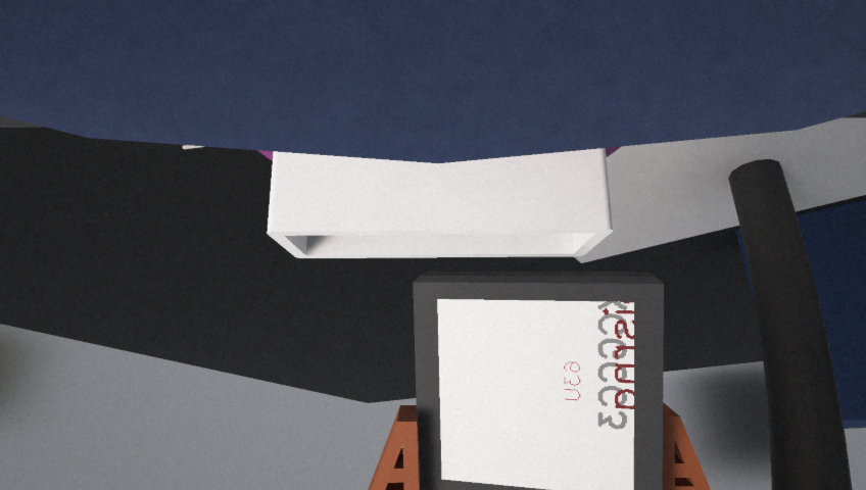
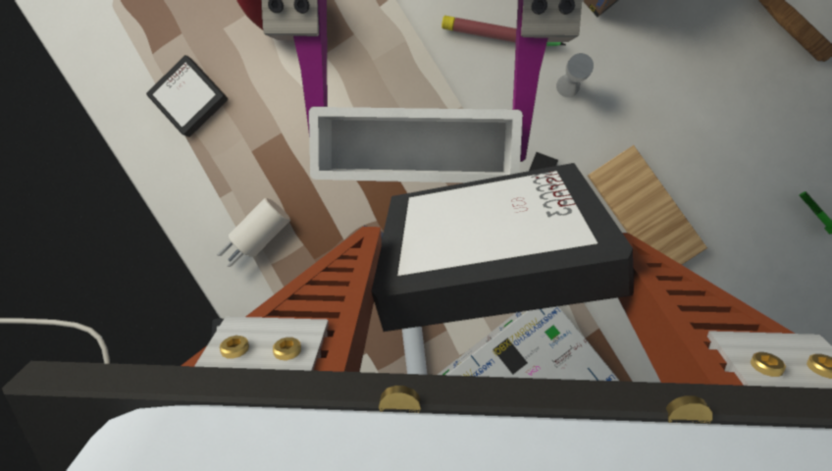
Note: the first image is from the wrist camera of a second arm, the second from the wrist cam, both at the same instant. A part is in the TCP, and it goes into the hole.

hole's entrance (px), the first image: x=439, y=245
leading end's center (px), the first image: x=532, y=273
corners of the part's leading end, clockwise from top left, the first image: x=419, y=275, x=428, y=271, x=647, y=271, x=655, y=276
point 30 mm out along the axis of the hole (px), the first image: x=440, y=406
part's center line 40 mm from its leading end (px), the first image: x=534, y=450
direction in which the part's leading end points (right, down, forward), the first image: [-0.02, -1.00, -0.07]
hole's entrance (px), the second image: x=413, y=145
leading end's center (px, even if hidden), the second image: x=483, y=195
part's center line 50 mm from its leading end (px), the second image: x=500, y=294
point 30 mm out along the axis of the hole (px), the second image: x=405, y=143
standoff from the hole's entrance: 3.0 mm
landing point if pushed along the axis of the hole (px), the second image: x=482, y=194
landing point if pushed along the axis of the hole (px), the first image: x=531, y=260
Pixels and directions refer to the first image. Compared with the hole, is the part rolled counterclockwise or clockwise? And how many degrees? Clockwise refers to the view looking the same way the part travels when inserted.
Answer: counterclockwise, 12.4 degrees
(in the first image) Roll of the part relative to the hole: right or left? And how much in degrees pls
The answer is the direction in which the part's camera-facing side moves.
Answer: left, 12.4 degrees
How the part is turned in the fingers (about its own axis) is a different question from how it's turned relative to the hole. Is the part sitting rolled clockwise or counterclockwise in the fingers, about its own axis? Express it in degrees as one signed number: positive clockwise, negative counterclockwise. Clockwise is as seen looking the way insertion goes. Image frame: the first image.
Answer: -12.4
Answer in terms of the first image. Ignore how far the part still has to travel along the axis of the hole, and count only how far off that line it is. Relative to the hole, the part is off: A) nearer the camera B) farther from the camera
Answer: B
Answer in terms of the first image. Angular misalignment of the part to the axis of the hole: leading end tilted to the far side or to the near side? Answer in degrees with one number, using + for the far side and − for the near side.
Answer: -18.1
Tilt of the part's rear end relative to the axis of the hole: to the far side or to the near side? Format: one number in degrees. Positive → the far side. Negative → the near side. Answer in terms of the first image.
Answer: 18.1
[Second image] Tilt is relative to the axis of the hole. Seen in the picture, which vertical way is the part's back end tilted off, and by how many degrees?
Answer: Down, 18.1°
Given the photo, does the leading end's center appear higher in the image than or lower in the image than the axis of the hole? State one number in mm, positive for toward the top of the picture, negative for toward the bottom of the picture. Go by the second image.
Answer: -14.2
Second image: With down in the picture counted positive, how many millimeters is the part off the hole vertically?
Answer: 14.2 mm
